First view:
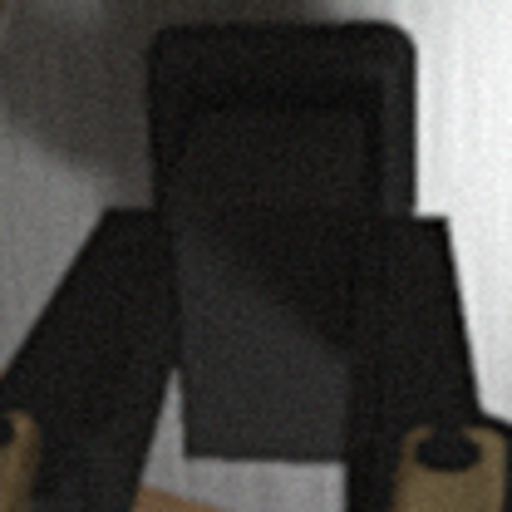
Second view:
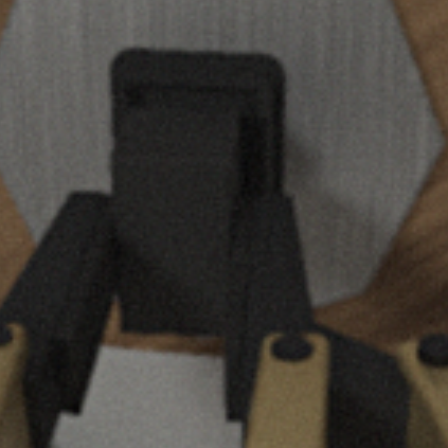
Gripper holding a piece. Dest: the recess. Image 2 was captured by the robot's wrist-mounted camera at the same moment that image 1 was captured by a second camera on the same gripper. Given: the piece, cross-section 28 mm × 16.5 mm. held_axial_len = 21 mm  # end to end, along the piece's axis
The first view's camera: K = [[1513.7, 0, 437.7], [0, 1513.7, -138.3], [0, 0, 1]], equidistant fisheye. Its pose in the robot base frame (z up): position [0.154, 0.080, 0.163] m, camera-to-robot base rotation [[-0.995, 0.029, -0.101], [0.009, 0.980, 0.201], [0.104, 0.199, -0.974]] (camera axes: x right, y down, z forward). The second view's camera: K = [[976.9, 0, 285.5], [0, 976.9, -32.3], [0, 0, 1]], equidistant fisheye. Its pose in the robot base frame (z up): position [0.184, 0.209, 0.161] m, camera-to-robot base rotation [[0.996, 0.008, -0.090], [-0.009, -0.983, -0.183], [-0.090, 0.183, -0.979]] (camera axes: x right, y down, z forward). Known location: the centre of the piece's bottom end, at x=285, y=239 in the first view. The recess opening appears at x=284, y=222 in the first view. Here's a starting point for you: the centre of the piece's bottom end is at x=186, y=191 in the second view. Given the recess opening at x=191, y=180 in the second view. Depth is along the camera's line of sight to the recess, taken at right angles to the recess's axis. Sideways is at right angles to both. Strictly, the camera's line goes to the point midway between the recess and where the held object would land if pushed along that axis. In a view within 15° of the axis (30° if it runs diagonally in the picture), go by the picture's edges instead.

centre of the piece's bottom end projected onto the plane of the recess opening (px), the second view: x=191, y=180
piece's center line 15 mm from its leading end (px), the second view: x=177, y=234

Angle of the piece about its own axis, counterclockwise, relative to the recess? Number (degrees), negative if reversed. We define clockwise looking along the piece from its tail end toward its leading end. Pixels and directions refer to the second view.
0.0
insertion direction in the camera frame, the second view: [0.09, -0.18, 0.98]
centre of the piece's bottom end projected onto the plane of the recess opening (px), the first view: x=284, y=222

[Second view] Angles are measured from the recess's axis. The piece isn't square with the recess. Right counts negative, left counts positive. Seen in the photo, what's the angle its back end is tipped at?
-5.3°

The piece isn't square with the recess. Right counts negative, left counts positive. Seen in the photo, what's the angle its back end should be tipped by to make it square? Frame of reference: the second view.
5.3°
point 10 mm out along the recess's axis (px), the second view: x=179, y=206
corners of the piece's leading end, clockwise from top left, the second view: x=136, y=110, x=234, y=112, x=235, y=266, x=142, y=264
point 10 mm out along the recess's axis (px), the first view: x=285, y=265
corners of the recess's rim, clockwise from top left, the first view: x=193, y=91, x=370, y=88, x=371, y=342, x=205, y=345
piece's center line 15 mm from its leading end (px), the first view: x=271, y=308

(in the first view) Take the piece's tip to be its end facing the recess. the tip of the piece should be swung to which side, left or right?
left
